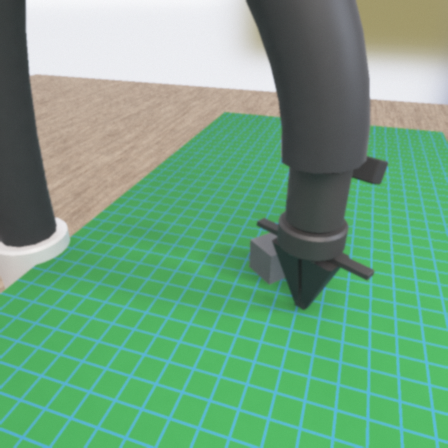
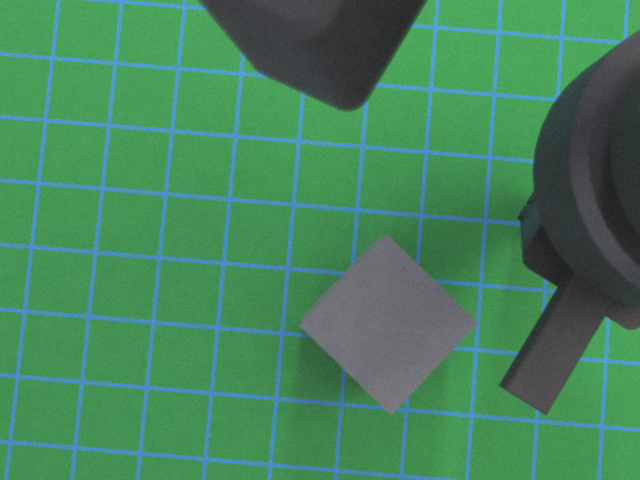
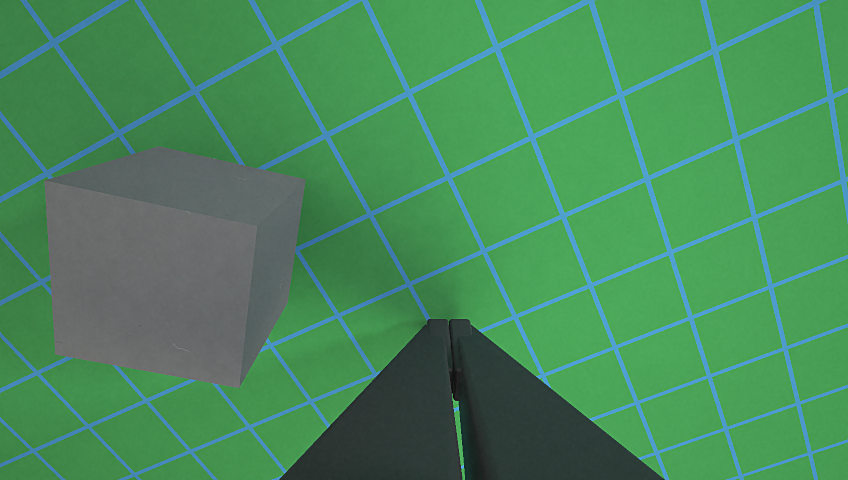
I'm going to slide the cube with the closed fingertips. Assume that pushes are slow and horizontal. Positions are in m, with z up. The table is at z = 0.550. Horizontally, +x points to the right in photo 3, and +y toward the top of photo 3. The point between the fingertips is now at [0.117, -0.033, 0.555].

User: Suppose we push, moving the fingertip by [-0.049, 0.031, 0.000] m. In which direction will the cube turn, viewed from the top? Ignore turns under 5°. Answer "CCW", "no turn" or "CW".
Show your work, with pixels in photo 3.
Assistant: The push goes from [448, 332] to [265, 231].
In photo 3, it goes mostly left.
The center of mass is at [195, 256]. Projected to the push's height, it's at [219, 236].
The push's line passes above the center of mass.
Pushing left, above the center of mass, turns it counterclockwise.
Answer: CCW

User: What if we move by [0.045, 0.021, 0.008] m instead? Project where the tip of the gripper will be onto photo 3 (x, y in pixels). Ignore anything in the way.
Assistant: [623, 278]

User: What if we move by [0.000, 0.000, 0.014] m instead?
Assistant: [451, 361]
